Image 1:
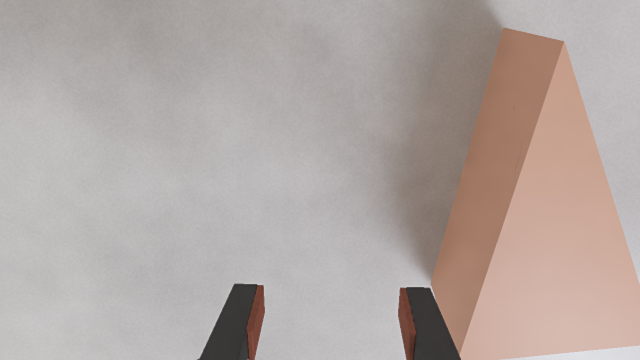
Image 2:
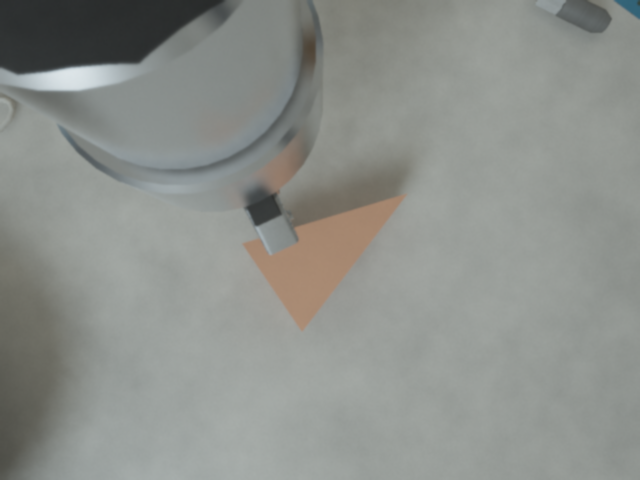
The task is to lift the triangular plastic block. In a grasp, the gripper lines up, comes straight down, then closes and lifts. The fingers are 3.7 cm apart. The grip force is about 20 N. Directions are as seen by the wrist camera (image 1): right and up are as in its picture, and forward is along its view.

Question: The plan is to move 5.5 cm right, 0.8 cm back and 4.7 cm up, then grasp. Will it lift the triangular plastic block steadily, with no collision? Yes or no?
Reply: Yes

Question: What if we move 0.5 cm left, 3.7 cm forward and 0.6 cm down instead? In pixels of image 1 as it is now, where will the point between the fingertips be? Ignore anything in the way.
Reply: [315, 290]

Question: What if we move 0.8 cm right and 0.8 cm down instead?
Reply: [361, 328]
